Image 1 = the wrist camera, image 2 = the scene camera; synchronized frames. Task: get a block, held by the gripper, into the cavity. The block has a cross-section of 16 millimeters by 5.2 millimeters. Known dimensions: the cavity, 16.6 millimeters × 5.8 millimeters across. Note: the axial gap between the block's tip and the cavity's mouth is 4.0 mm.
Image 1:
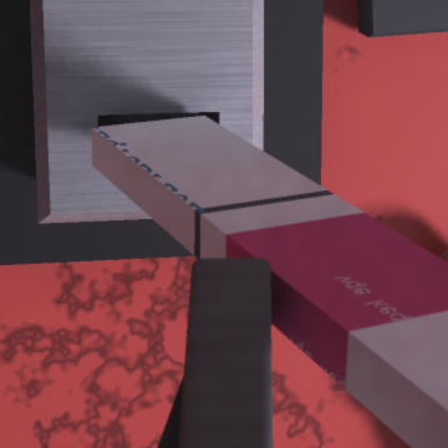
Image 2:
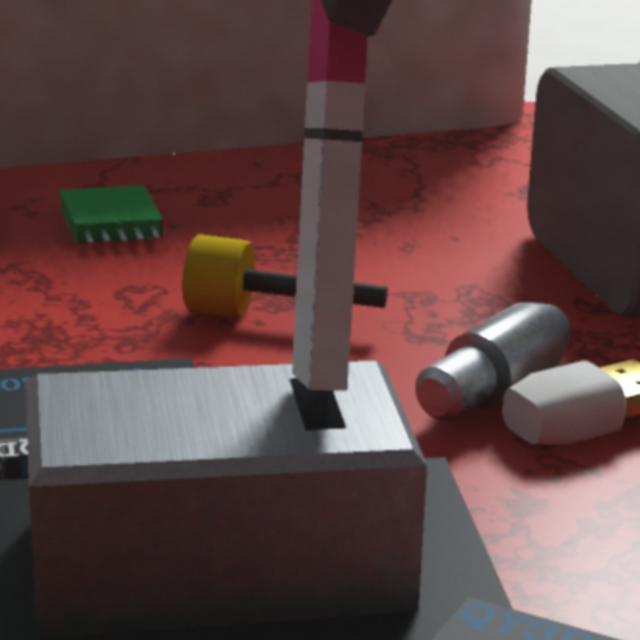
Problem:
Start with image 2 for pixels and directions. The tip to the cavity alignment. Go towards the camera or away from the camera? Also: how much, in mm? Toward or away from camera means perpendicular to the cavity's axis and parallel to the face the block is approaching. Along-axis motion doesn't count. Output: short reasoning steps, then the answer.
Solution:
Image 2: tip at (319, 382), cavity at (317, 402)
Image 1: tip at (149, 140), cavity at (159, 134)
Let g be the gap along the axis, d the offset away from image 2's camera, and s the offset to the right in image 2
s ≈ 0.2 mm
In image 2 it looks 2.8 mm out along the axis: 0.9 g + 0.44 d = 2.8
In image 1 it looks -1.5 mm across the axis (right is positive): 0.89 d - 0.45 s = -1.5
Solving: g = 3.9 mm, d = -1.6 mm
So: 1.6 mm away

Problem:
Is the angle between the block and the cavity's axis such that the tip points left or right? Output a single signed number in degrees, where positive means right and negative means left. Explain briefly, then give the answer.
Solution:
Tip at (319, 382)
30 mm back along its center line: (331, 164)
If it were straight, that would be at (324, 177)
The difference has a component of 6.3 px right
At about 7.49 px/mm, that's 6.3 / 7.49 = 0.8 mm
Its tail end leans asin(0.8 / 30) = 2° that way, so its tip points left
So: -2

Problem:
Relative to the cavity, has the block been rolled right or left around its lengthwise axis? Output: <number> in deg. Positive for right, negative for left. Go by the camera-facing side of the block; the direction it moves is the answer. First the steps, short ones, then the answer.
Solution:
Across its tip, its midline runs from (300, 381) to (337, 383)
Matched to the cavity, that would run from (300, 381) to (337, 383)
So it's rolled about 0°
So: 0

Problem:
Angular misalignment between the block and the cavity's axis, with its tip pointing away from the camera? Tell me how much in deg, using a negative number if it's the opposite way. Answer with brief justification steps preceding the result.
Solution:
If it were straight, the block would be seen about 64° from end-on
It's seen about 83° from end-on
Its tail end leans 83 - 64 = 19° away from the camera, so its tip points towards the camera
So: -19
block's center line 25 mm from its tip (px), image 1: (229, 198)
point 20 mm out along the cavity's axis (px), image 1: (170, 168)
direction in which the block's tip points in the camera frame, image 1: [-0.45, -0.25, 0.85]
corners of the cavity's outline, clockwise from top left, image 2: (288, 378), (328, 376), (347, 428), (305, 430)
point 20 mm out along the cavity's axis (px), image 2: (320, 270)
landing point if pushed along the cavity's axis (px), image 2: (318, 407)
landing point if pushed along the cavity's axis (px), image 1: (147, 133)

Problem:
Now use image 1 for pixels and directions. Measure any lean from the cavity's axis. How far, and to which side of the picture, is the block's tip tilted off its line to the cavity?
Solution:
18° to the left

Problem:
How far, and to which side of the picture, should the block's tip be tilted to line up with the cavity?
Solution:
18° to the right

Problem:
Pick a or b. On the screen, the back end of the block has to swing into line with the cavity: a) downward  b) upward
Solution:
b

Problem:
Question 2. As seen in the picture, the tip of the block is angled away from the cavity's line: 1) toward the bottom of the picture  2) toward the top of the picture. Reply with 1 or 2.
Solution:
2
